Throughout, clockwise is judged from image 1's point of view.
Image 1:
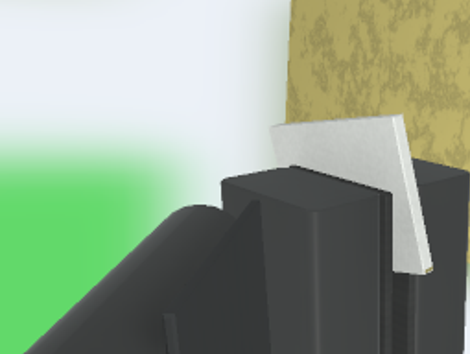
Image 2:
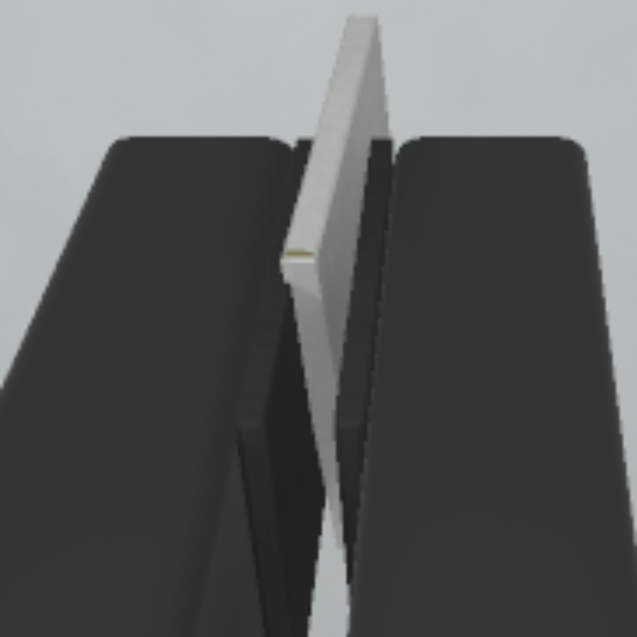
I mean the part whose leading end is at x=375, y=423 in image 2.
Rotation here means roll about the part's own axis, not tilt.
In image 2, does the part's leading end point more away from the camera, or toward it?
Away
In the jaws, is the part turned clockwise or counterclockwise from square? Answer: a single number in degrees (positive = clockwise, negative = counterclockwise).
-6
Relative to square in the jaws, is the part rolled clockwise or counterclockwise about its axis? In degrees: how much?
6° counterclockwise
